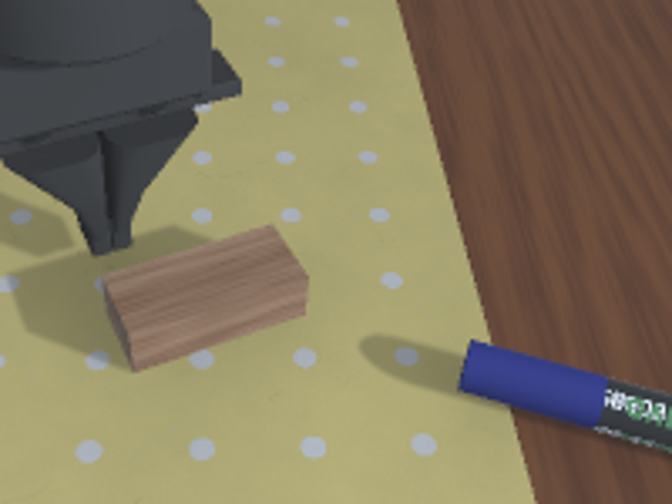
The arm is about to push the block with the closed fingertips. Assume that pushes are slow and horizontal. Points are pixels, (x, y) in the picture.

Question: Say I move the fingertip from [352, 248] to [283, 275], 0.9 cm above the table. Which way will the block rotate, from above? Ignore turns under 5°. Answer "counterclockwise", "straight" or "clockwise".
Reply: straight
